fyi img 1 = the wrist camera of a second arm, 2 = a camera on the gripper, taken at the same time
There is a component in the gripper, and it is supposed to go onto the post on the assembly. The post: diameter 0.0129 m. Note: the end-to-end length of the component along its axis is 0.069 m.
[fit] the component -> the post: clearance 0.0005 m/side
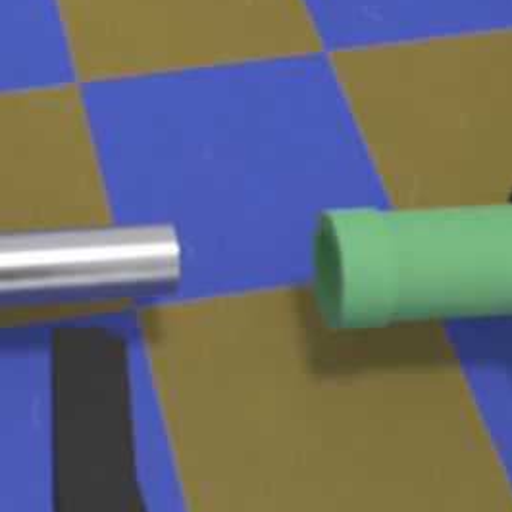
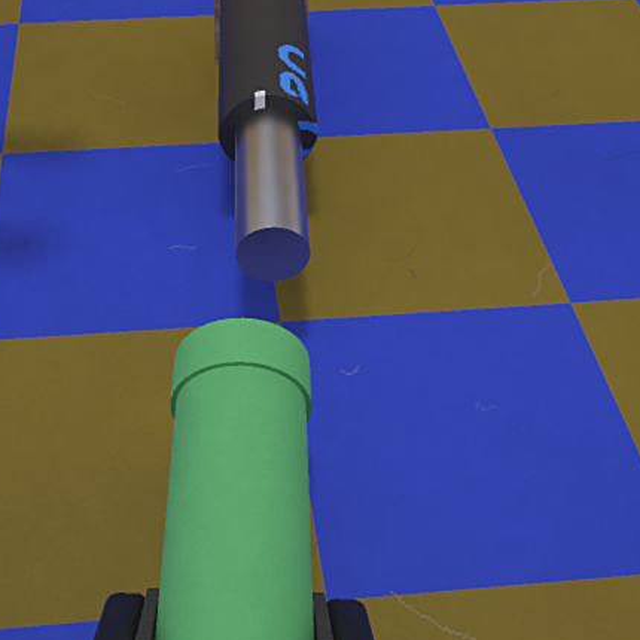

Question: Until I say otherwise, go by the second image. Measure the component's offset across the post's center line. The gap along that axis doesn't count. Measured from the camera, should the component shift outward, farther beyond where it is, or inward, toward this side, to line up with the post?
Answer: Outward

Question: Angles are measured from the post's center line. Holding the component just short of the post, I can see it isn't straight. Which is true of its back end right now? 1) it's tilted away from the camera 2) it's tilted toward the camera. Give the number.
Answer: 2

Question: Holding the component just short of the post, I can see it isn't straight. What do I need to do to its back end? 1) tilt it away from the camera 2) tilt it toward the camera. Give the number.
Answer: 1
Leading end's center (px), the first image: (326, 269)
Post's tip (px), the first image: (171, 257)
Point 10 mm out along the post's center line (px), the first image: (228, 254)
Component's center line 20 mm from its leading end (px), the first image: (441, 262)
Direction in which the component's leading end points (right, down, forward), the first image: [-1.00, 0.06, -0.02]
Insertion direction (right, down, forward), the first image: [-1.00, 0.06, -0.06]
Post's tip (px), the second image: (272, 255)
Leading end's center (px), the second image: (242, 363)
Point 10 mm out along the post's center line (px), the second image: (274, 297)
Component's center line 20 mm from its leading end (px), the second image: (239, 473)
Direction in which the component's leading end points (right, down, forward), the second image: [0.02, -0.70, 0.71]
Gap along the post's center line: 26 mm
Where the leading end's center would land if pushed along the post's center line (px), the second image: (241, 246)
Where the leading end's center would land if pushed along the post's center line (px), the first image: (178, 279)
